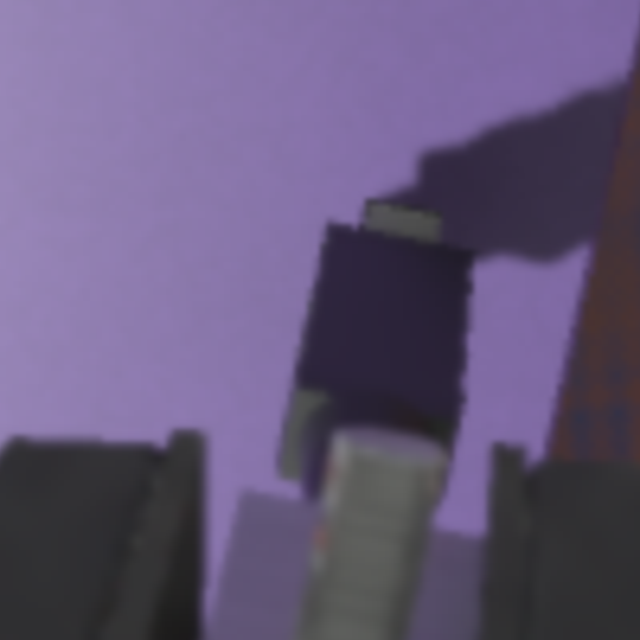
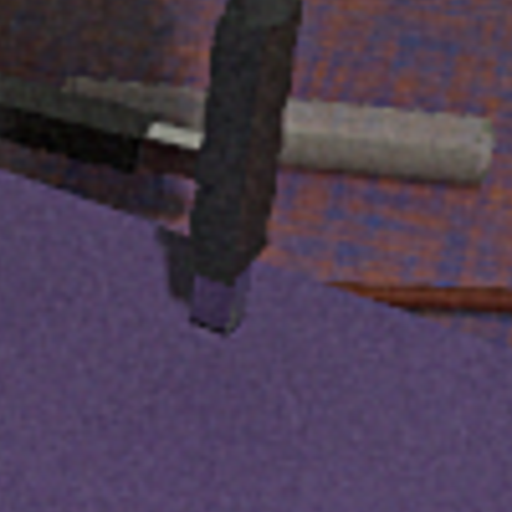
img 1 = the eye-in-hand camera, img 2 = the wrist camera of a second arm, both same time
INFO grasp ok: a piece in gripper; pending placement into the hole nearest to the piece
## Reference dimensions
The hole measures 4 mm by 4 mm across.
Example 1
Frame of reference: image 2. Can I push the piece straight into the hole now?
Yes. It's lined up and straight, so guide it straight in.

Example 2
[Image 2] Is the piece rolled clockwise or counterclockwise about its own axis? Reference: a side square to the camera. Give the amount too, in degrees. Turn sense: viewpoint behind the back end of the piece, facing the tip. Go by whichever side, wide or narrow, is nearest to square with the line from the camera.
Unclear from this view: probably between 30.0° clockwise and 18.0° counterclockwise. A closer look or another angle would help.
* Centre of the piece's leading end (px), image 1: (397, 242)
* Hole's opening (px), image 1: (396, 241)
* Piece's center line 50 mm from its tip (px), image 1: (344, 606)
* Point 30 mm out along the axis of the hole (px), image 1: (364, 432)
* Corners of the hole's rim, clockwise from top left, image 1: (365, 197), (441, 212), (426, 285), (350, 270)
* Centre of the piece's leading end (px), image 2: (218, 315)
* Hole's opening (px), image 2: (217, 317)
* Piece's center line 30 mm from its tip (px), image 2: (256, 30)
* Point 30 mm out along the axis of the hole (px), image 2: (255, 33)
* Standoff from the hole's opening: 0.2 mm
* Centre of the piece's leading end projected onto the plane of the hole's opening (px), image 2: (217, 317)
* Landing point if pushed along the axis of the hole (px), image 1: (398, 241)
